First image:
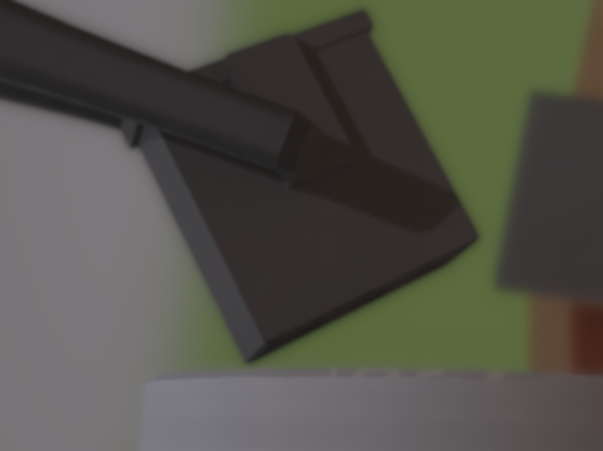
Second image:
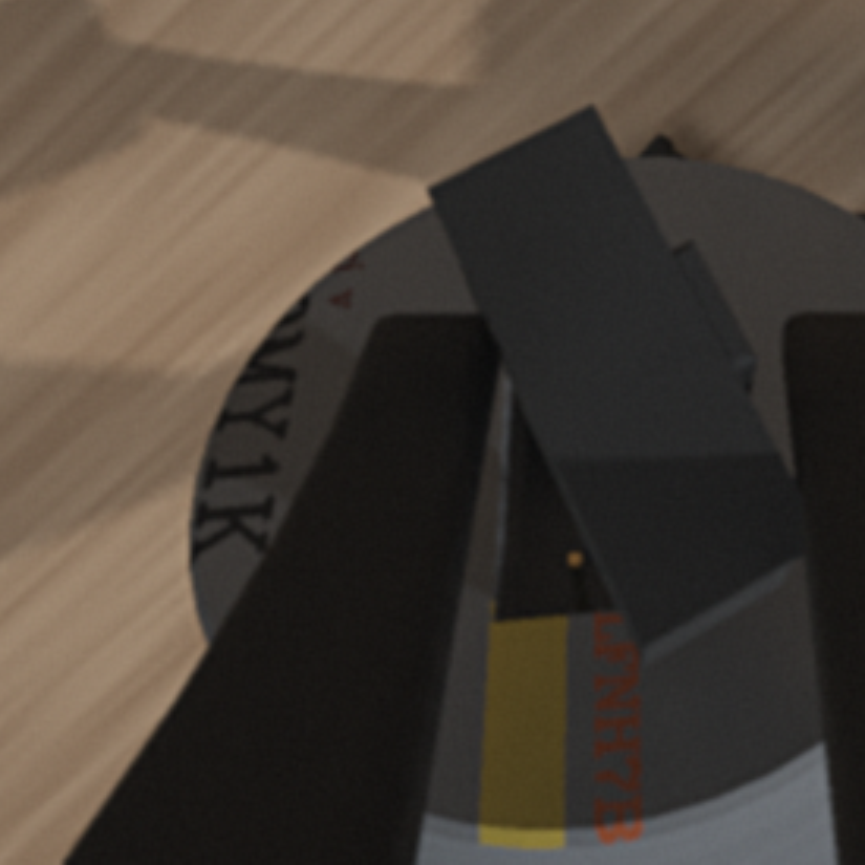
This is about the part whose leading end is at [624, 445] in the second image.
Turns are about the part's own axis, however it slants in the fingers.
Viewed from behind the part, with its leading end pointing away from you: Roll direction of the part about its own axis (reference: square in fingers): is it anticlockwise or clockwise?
anticlockwise
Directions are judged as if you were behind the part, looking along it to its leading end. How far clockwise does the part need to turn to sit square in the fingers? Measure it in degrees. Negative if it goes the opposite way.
28
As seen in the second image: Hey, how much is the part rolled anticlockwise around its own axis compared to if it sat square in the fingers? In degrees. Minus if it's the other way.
28
